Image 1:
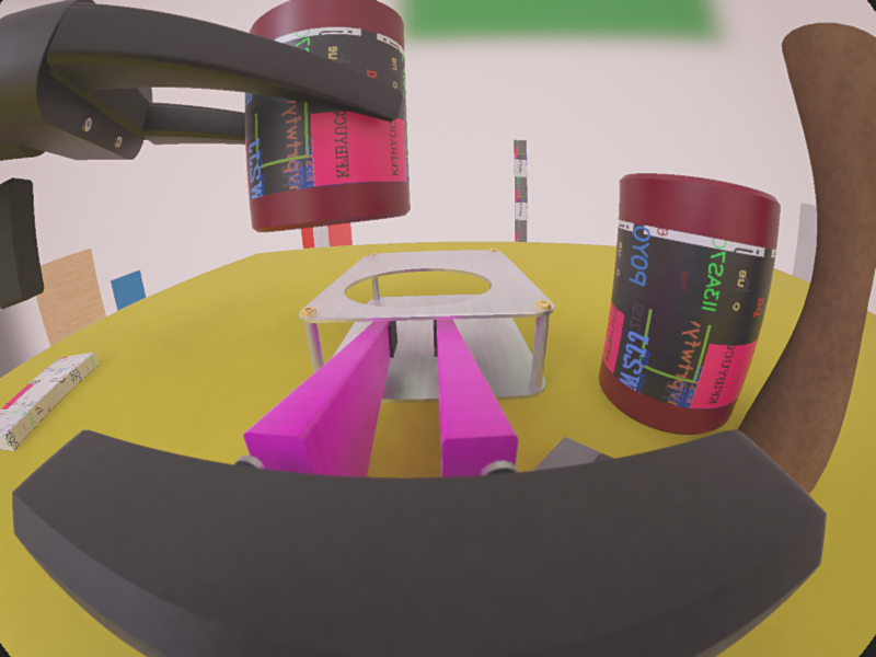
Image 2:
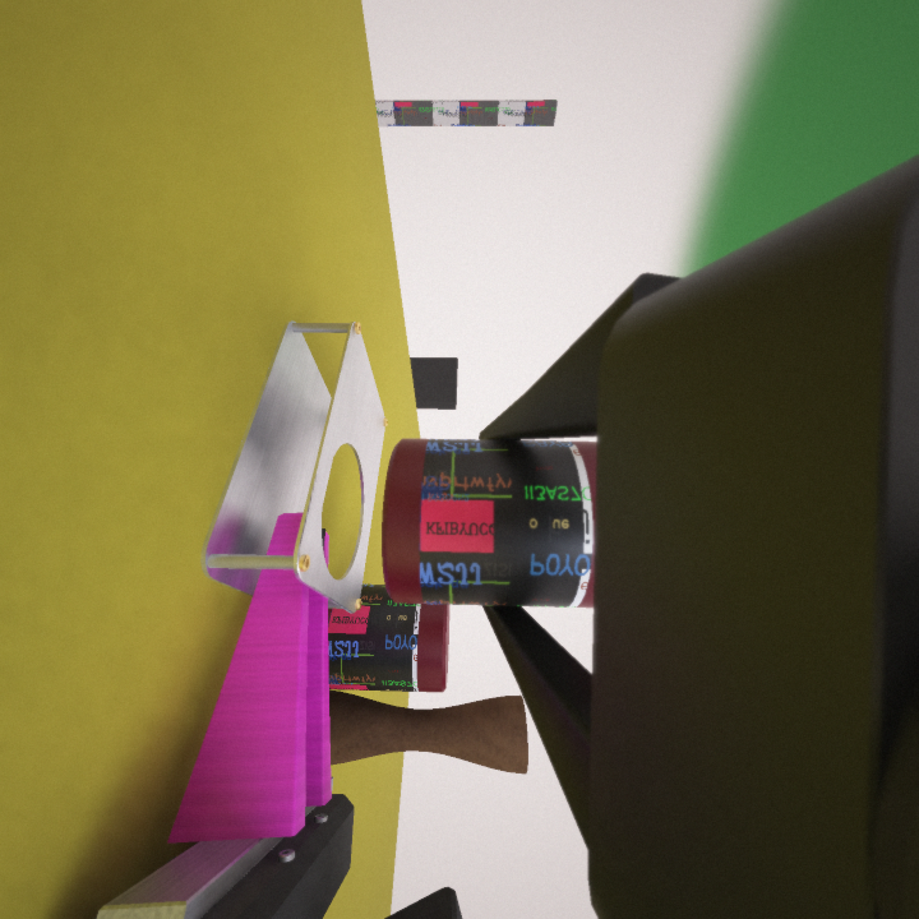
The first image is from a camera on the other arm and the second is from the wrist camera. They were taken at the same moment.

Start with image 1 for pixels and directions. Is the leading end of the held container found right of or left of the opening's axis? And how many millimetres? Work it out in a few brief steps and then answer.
Leading end at (331, 221), opening at (417, 283)
Gap along the axis ≈ 32.3 mm
Pushed straight in, it lands at (339, 296)
Its miss has a component of 79.4 px left
Scale that way ≈ 2.26 px/mm
Offset = 79.4 / 2.26 = 35.1 mm
=> Left, 35.1 mm
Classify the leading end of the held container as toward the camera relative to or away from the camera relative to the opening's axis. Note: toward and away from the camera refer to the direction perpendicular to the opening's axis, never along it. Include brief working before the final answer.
Image 1: leading end at (331, 221), opening at (417, 283)
Image 2: leading end at (397, 517), opening at (346, 509)
Let g be the gap along the axis, d the offset away from image 1's camera, and s the offset to the right in image 1
s ≈ -35.2 mm
In image 1 it looks 27.9 mm out along the axis: 0.97 g + 0.25 d + 0.03 s = 27.9
In image 2 it looks 2.8 mm across the axis (down is positive): -0.98 d + 0.19 s = 2.8
Solving: g = 32.3 mm, d = -9.7 mm
=> Toward
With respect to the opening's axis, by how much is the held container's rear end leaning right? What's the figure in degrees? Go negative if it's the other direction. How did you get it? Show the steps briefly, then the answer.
Leading end at (331, 221)
50 mm back along its center line: (325, 103)
If it were straight, that would be at (325, 103)
The difference has a component of 0.0 px left
At about 2.46 px/mm, that's 0.0 / 2.46 = 0.0 mm
Its rear end leans asin(0.0 / 50) = 0° that way
=> 0
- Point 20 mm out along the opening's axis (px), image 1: (415, 240)
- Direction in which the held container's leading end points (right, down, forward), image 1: [0.04, 0.93, 0.36]
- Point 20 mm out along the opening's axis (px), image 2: (385, 510)
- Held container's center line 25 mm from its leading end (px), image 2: (458, 518)
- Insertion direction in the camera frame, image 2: [-1.00, -0.02, 0.02]
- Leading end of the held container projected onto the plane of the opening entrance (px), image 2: (319, 516)
